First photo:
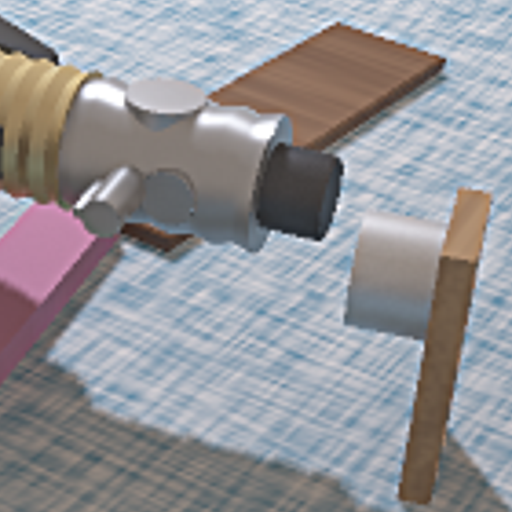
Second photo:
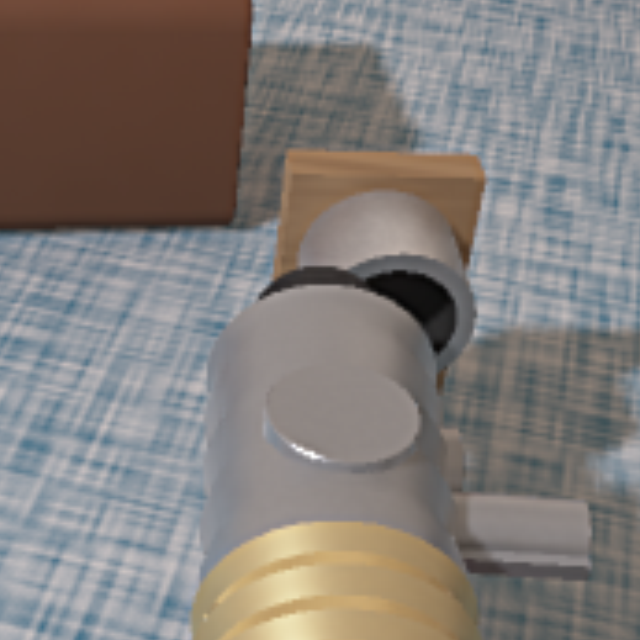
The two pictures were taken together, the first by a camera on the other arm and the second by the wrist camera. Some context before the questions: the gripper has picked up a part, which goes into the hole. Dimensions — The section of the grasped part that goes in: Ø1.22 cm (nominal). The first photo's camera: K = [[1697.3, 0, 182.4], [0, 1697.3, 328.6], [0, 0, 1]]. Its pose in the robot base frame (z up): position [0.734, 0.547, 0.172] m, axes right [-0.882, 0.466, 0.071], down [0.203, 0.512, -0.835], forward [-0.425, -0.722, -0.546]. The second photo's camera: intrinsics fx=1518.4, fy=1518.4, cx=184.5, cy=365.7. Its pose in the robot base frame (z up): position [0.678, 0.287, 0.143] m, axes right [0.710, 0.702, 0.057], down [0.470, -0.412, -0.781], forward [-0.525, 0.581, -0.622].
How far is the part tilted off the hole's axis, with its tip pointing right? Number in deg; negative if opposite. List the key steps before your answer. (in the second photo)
Tip at (317, 318)
30 mm back along its center line: (330, 553)
If it were straight, that would be at (362, 555)
The difference has a component of 31.3 px left
At about 13.24 px/mm, that's 31.3 / 13.24 = 2.4 mm
Its rear end leans asin(2.4 / 30) = 5° that way, so its tip points right
Answer: 5
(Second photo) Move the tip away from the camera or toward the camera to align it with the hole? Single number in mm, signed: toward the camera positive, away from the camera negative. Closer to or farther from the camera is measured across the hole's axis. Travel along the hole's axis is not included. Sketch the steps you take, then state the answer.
The second photo: tip at (317, 318), hole at (392, 323)
The first photo: tip at (331, 199), hole at (357, 266)
Let g be the gap along the axis, d the offset away from the second photo's camera, and s the offset to the right in the second photo
s ≈ -6.7 mm
In the second photo it looks -2.2 mm out along the axis: 0.62 g + 0.78 d + 0.03 s = -2.2
In the first photo it looks 5.3 mm out along the axis: 1.0 g - 0.02 d + 0.08 s = 5.3
Solving: g = 5.7 mm, d = -7.1 mm
Answer: -7.1
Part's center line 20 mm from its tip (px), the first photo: (195, 167)
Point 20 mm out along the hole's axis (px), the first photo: (214, 239)
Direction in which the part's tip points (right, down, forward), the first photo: [0.94, 0.24, -0.24]
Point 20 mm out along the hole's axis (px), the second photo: (428, 463)
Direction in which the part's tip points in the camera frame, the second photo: [0.04, -0.62, 0.79]
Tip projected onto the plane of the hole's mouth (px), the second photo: (310, 281)
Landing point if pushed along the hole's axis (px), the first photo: (372, 207)
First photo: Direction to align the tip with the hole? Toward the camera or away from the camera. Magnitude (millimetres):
5.1 mm toward
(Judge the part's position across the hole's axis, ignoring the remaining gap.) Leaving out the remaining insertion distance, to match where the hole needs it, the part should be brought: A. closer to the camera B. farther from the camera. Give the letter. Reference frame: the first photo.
A
